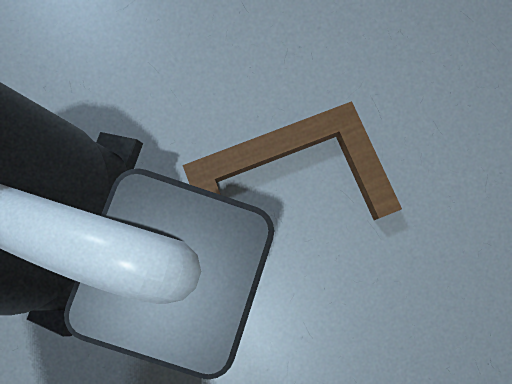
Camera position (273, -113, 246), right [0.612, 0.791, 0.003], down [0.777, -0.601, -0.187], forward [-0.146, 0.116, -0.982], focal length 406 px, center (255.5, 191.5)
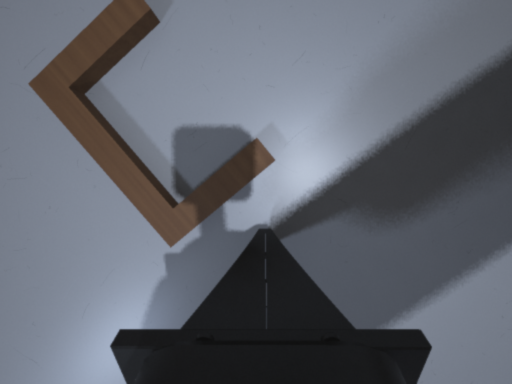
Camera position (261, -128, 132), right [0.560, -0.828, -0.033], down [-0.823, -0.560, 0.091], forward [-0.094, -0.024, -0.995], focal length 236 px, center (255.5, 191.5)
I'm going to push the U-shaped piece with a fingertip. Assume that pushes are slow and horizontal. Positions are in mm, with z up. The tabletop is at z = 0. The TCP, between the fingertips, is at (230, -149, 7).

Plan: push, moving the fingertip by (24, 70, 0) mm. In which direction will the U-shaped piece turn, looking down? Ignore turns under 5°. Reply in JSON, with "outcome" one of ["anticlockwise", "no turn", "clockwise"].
{"outcome": "anticlockwise"}
